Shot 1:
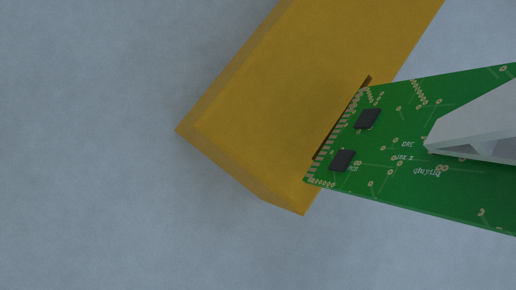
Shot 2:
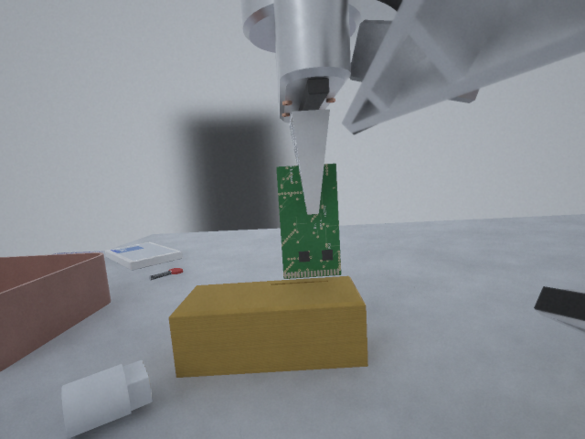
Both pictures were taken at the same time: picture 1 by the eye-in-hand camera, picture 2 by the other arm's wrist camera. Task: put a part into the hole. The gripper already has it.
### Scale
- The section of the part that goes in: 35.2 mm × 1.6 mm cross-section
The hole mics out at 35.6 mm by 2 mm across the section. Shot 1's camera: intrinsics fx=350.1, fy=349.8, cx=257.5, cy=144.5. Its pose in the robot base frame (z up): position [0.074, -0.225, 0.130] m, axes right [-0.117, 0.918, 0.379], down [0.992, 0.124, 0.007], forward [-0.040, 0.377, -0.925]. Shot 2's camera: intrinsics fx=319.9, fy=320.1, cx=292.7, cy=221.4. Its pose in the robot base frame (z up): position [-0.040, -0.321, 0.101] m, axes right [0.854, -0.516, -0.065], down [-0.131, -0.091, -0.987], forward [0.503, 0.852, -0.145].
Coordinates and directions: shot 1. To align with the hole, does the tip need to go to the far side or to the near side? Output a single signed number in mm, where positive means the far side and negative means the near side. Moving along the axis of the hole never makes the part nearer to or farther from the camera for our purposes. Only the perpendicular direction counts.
6.8
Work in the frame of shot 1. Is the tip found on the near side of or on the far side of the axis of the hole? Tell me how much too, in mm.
Near side, 6.8 mm
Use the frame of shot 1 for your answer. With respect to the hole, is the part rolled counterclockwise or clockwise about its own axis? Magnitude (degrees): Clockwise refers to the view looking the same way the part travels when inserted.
Counterclockwise, 2 degrees
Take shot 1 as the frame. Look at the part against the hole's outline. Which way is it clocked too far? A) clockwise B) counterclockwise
B
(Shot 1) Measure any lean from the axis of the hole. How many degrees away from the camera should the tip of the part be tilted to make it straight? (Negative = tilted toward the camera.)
2°
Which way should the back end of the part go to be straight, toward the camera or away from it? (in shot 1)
Toward the camera, by 2°.
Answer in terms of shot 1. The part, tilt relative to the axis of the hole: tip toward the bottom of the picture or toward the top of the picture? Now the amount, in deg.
Up, 2 degrees
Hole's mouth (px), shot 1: [343, 117]
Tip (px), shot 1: [333, 134]
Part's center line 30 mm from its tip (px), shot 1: [412, 135]
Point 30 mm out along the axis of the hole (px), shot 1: [417, 108]
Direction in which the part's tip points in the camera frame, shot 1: [-0.41, -0.04, 0.91]
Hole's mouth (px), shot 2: [299, 282]
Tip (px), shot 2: [312, 276]
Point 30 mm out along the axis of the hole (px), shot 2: [296, 234]
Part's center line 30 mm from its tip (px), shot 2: [309, 228]
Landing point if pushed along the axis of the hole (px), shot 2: [312, 282]
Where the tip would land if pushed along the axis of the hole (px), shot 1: [326, 134]
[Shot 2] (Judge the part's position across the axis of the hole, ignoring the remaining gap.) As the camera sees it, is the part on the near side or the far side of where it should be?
the near side
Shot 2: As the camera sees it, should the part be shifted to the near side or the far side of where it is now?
the far side
